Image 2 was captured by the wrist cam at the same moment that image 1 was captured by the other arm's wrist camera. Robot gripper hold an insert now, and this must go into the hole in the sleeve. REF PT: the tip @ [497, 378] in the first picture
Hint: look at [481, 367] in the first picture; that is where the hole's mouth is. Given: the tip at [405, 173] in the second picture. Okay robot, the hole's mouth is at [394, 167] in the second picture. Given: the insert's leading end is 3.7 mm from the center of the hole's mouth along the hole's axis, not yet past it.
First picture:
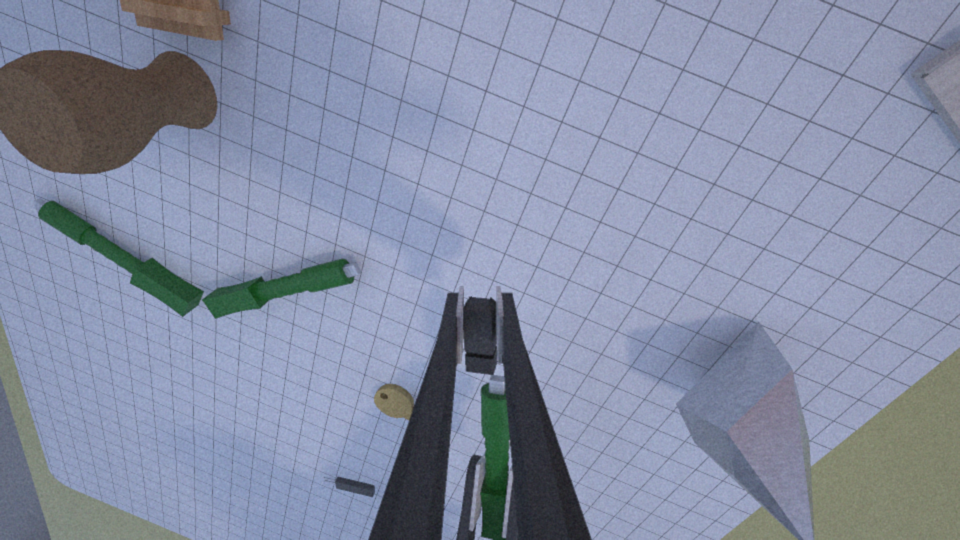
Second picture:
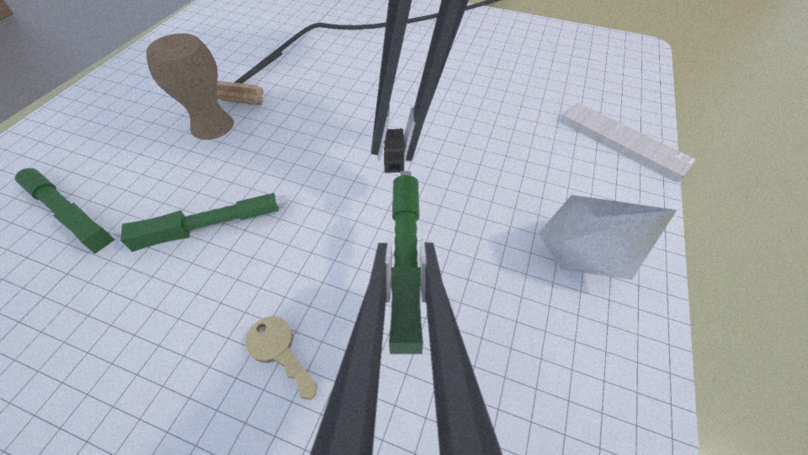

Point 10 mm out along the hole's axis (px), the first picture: [482, 392]
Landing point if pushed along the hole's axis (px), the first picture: [497, 368]
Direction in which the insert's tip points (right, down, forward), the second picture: [0.00, -0.80, 0.61]
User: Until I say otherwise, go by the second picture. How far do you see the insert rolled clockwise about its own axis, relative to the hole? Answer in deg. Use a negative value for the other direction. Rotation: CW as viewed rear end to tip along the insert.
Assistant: 0
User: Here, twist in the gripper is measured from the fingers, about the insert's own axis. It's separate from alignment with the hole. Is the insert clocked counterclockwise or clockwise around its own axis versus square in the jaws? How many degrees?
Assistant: 0 deg
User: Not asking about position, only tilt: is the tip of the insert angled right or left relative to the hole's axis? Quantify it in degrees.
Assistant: 1 deg right
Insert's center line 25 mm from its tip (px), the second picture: [405, 219]
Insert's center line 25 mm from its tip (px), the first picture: [497, 434]
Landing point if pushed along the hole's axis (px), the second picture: [405, 167]
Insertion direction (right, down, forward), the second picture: [-0.02, -0.78, 0.63]
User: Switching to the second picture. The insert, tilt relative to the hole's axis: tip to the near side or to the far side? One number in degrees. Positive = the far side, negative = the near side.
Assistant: -2
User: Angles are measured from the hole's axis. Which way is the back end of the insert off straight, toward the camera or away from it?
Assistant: Away from the camera, by 2°.
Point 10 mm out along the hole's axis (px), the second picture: [394, 183]
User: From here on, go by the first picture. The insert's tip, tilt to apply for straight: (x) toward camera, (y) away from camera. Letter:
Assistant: y
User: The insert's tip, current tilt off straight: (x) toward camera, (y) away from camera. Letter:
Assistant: x
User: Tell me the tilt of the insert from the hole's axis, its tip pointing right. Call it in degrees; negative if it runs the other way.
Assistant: 1
